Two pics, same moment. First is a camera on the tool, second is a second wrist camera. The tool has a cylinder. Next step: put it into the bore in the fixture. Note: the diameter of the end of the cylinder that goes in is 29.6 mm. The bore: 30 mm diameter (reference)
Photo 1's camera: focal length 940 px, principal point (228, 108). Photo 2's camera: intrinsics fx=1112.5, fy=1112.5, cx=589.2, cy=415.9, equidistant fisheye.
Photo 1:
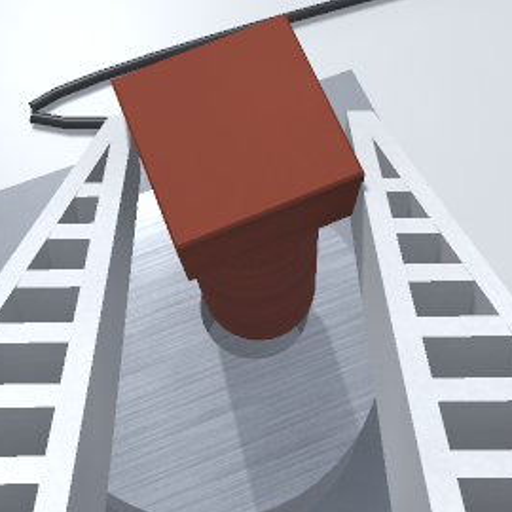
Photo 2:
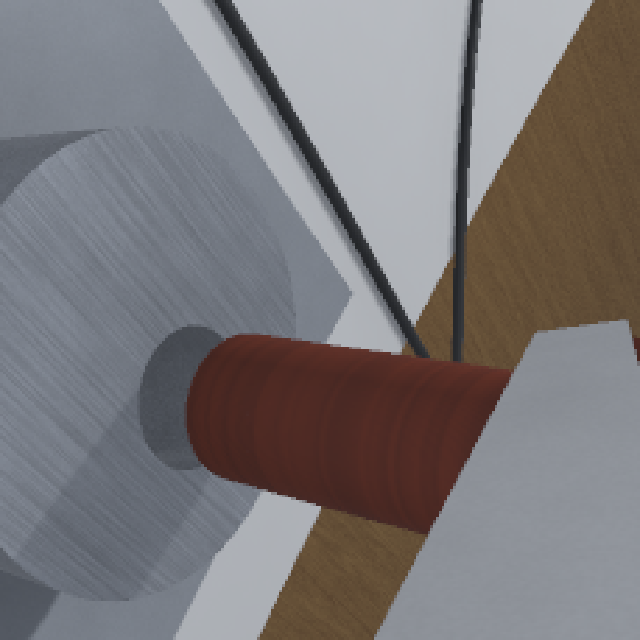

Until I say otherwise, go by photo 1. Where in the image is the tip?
(258, 283)
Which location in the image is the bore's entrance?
(254, 305)
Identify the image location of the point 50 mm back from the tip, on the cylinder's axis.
(249, 224)
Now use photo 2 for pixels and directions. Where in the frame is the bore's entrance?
(191, 398)
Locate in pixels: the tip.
(244, 407)
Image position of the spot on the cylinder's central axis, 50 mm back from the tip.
(432, 446)
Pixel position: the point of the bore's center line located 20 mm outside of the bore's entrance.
(262, 408)
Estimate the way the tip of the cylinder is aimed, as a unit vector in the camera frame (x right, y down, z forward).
[-0.84, -0.14, 0.53]
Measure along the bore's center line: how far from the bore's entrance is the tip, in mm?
14.0 mm
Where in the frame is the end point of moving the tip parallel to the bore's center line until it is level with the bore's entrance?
(195, 400)
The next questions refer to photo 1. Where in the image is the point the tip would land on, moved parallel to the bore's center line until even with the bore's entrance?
(258, 301)
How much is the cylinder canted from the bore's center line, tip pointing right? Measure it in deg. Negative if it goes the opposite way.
3
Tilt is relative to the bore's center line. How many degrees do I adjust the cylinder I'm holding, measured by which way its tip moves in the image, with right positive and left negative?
-3°
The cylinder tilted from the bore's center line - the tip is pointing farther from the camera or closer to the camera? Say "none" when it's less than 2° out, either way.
farther
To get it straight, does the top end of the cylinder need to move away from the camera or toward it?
Away
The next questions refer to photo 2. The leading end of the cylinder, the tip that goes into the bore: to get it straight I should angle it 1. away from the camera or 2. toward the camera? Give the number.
2
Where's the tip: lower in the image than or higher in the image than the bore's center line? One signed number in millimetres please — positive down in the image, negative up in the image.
0.3
